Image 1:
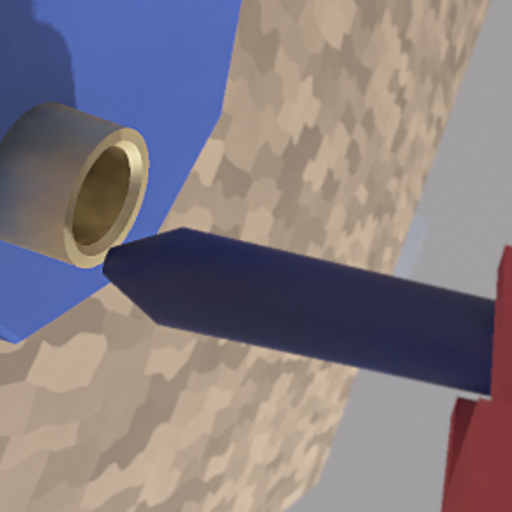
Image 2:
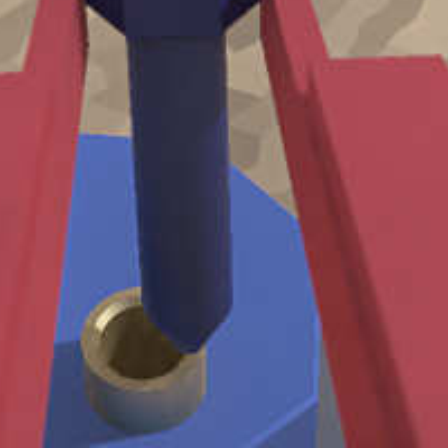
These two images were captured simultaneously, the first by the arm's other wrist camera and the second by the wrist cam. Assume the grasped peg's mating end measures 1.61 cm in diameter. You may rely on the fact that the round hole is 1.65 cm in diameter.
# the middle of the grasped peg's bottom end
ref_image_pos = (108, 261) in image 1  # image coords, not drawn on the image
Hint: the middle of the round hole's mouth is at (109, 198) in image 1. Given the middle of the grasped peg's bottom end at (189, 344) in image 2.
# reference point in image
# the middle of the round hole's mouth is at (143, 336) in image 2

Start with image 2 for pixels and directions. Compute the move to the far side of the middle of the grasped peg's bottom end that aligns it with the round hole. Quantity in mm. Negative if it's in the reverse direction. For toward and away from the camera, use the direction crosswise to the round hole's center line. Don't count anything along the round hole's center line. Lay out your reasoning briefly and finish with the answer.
Image 2: tip at (189, 344), round hole at (143, 336)
Image 1: tip at (108, 261), round hole at (109, 198)
Let g be the gap along the axis, d the offset away from image 2's camera, and s the offset to the right in image 2
s ≈ 8.2 mm
In image 2 it looks -2.0 mm out along the axis: 0.63 g + 0.77 d - 0.02 s = -2.0
In image 1 it looks 3.1 mm out along the axis: 0.9 g + 0.34 d + 0.25 s = 3.1
Solving: g = 3.0 mm, d = -4.8 mm
Answer: 4.8

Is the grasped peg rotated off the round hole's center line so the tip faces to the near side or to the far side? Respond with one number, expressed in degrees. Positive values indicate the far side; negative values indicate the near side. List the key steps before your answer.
If it were straight, the grasped peg would be seen about 39° from end-on
It's seen about 49° from end-on
Its tail end leans 49 - 39 = 10° to the far side, so its tip points to the near side
Answer: -10
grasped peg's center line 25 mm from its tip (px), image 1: (268, 297)
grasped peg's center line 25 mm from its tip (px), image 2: (184, 227)
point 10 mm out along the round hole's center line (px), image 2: (141, 298)
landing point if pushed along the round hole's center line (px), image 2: (189, 355)
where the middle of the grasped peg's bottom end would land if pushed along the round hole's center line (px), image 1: (91, 255)

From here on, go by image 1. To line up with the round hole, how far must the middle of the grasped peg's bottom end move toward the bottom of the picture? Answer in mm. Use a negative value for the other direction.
-9.3

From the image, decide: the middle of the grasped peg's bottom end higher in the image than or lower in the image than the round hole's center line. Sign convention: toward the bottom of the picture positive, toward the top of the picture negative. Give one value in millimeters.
9.3

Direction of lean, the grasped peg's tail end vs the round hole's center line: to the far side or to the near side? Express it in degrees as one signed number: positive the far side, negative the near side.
7

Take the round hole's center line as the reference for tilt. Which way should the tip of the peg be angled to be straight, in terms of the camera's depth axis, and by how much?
Away from the camera, 7°
